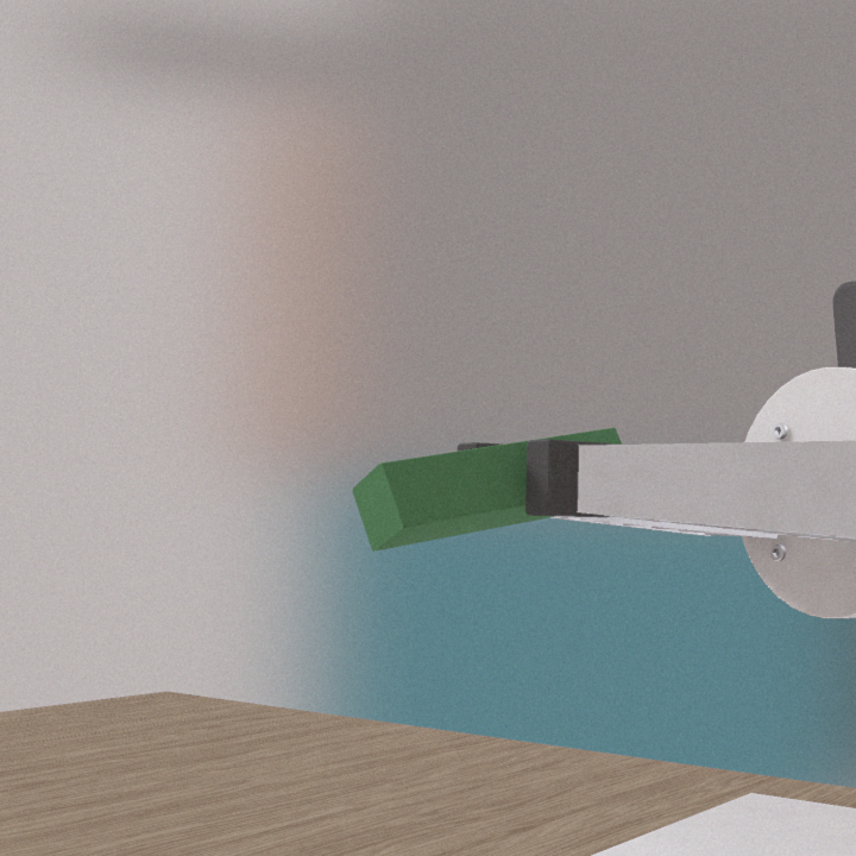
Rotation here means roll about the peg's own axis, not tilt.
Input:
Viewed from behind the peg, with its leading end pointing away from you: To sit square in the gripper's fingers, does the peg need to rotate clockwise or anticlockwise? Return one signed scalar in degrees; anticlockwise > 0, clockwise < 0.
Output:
23

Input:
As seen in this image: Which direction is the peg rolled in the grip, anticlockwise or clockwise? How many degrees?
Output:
Anticlockwise, 23°

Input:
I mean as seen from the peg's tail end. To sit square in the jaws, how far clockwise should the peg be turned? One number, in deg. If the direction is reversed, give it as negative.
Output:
-23

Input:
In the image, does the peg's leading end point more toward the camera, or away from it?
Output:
Toward

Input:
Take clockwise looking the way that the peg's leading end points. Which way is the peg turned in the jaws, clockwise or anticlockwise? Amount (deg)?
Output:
Clockwise, 23°
